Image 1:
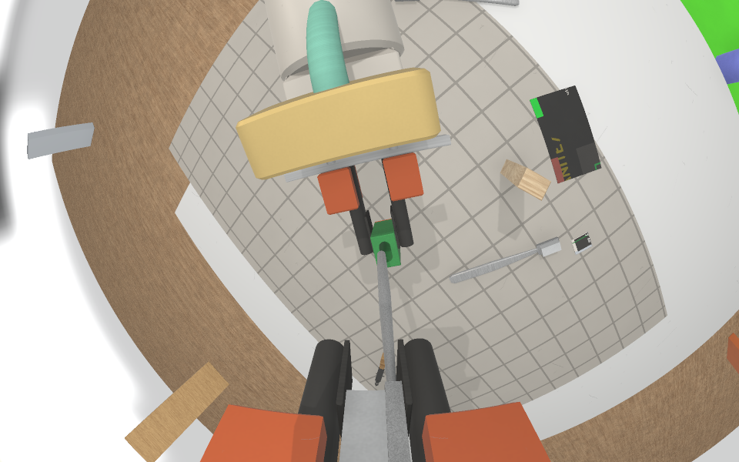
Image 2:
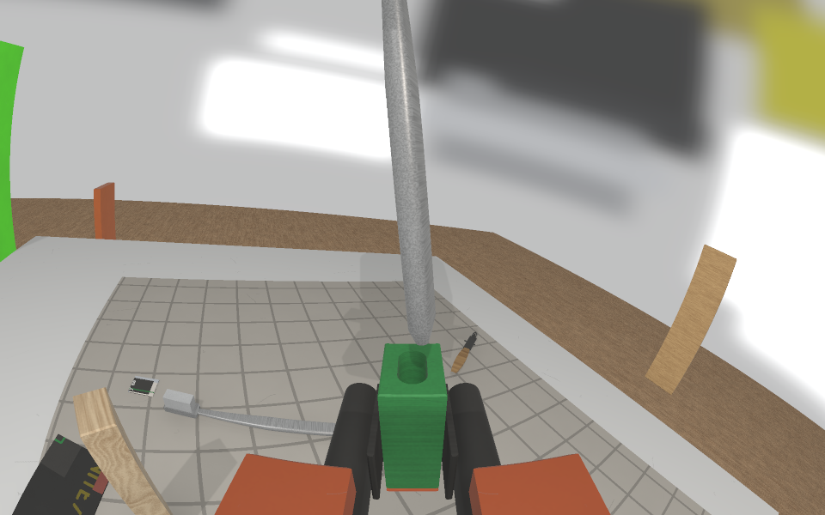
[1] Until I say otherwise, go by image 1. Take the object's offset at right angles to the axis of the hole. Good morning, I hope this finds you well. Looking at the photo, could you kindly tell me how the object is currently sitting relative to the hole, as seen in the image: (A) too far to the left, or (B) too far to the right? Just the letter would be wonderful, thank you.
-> A
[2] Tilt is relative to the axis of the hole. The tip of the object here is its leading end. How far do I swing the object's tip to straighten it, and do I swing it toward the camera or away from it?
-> 2°, toward the camera
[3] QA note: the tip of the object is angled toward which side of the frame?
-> Left
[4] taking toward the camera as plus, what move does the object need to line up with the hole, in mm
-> +0.8 mm
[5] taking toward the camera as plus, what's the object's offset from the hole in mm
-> -0.8 mm
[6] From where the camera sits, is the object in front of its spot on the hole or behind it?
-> behind
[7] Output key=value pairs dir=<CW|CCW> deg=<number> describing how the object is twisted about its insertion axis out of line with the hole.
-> dir=CW deg=12
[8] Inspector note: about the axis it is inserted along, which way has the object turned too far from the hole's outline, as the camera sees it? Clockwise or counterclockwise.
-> clockwise
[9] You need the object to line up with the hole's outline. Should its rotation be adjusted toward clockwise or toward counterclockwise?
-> It should be adjusted toward counterclockwise.
